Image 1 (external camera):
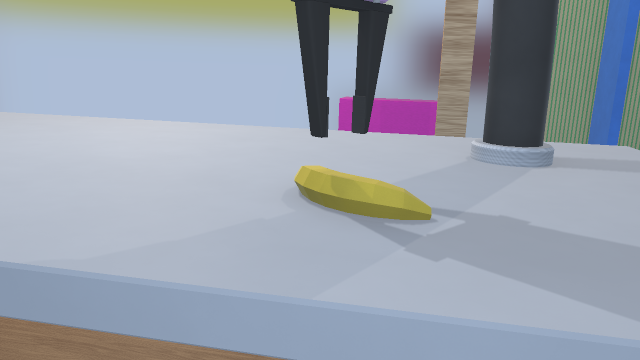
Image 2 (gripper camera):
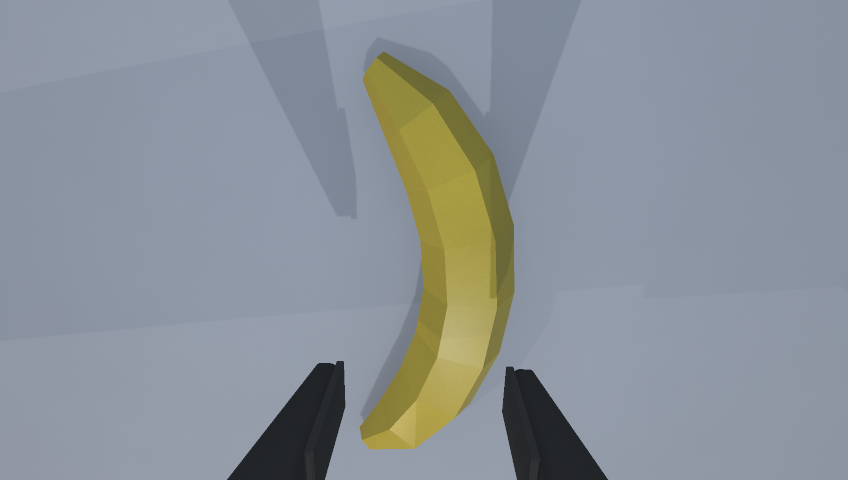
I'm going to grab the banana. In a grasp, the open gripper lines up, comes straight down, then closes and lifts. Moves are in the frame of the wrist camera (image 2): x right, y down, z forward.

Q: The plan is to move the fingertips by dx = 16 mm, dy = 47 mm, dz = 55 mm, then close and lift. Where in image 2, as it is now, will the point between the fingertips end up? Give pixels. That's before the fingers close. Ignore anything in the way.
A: [469, 469]

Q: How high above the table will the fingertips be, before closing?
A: 11 mm

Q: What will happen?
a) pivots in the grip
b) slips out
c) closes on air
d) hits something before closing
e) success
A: c
